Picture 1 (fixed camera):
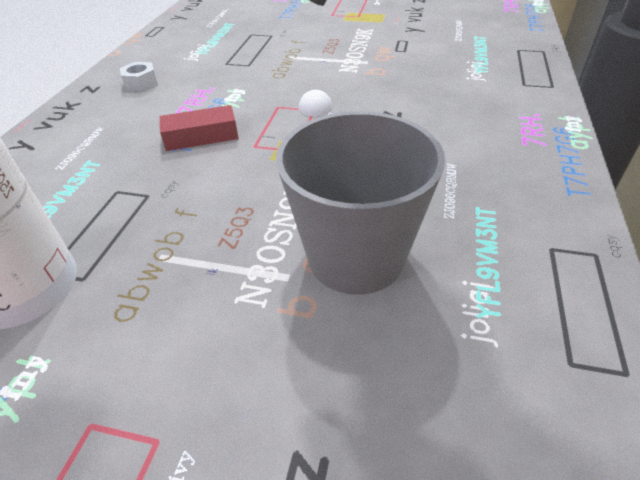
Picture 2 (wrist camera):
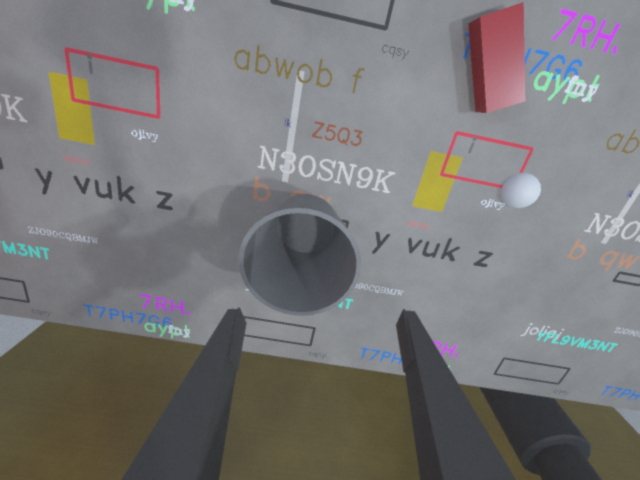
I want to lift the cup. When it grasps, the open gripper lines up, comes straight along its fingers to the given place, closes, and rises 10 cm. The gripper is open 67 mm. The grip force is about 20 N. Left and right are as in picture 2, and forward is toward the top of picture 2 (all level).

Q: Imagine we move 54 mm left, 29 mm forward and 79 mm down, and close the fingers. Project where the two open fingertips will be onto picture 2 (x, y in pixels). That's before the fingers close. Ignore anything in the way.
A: (183, 197) and (289, 198)

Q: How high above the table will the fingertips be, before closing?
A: 83 mm

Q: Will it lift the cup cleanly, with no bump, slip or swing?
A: No.
